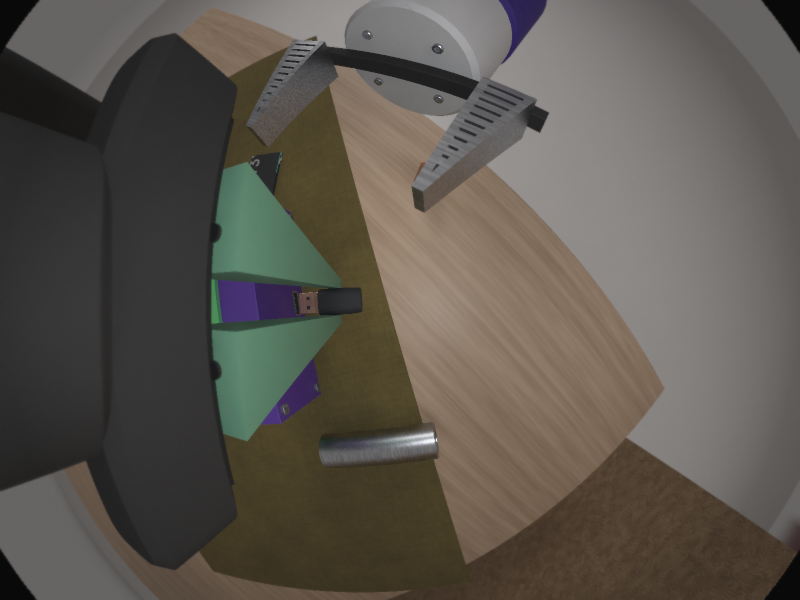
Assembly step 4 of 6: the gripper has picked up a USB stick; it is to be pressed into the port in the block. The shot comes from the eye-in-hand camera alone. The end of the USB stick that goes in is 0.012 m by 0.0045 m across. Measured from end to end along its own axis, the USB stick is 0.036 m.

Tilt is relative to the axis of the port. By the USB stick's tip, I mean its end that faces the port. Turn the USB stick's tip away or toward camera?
away
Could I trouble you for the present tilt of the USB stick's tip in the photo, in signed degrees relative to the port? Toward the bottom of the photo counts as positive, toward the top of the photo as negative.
-8°
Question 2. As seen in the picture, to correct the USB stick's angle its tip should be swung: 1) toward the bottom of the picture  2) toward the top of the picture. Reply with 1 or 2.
1
